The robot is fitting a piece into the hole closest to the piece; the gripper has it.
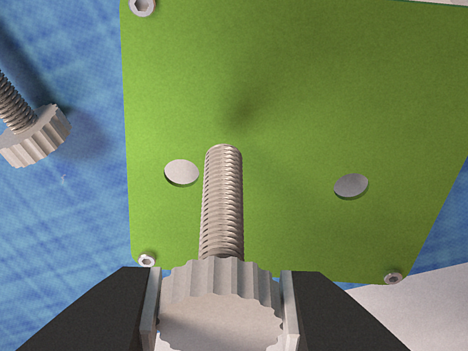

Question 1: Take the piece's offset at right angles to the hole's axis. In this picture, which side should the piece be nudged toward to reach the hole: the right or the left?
It should be nudged toward the left.

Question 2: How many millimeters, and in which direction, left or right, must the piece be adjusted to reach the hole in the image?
11 mm, left

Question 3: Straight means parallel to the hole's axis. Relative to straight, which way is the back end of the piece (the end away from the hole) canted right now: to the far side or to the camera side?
Far side

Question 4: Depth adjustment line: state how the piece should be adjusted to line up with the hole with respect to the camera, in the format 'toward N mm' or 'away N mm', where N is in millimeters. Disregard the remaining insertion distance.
away 14 mm

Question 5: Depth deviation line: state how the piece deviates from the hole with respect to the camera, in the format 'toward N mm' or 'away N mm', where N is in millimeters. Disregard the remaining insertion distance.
toward 14 mm

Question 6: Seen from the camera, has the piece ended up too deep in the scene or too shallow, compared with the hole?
Too shallow
